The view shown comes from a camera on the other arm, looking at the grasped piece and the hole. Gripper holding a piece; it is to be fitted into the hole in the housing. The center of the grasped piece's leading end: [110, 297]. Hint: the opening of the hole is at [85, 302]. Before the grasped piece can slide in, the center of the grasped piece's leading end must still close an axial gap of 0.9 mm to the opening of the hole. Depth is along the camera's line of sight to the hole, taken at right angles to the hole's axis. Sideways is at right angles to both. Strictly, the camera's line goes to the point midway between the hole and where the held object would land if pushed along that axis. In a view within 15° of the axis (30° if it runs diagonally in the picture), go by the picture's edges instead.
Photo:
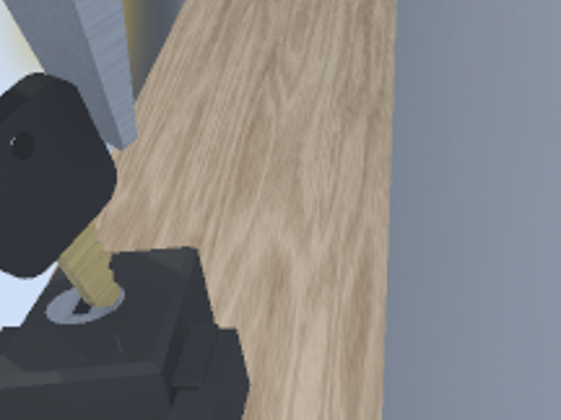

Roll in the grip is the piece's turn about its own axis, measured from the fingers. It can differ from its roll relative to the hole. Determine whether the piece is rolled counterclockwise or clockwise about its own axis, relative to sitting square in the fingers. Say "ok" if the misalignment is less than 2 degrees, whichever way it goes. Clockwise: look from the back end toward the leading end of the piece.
Counterclockwise

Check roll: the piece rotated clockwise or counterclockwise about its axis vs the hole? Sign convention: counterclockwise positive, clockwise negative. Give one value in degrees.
-30

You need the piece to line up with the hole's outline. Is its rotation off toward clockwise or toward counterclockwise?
It's off toward clockwise.

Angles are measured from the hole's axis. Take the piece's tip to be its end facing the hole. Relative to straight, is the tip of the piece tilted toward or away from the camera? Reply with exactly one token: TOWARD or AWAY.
AWAY

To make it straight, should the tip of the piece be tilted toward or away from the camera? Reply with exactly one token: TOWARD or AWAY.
TOWARD

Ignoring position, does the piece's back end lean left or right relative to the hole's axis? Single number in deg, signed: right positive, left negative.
-9

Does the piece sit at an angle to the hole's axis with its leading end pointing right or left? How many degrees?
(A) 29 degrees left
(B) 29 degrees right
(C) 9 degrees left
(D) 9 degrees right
D
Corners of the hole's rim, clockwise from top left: [83, 291], [100, 290], [87, 314], [70, 315]
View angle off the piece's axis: 39 degrees
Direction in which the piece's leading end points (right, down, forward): [-0.01, 0.55, 0.84]
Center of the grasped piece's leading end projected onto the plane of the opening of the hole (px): [112, 301]
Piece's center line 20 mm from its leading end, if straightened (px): [78, 200]
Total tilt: 24 degrees
